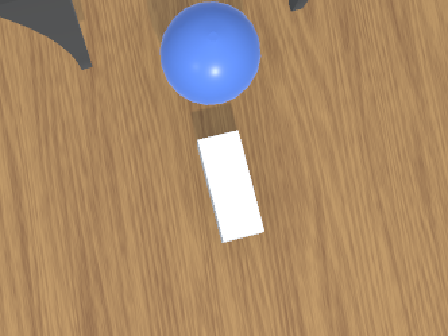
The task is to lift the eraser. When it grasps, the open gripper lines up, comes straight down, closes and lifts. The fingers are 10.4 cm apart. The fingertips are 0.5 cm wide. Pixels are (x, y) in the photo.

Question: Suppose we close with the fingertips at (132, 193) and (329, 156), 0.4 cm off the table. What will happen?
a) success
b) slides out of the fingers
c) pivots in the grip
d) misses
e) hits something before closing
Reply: a
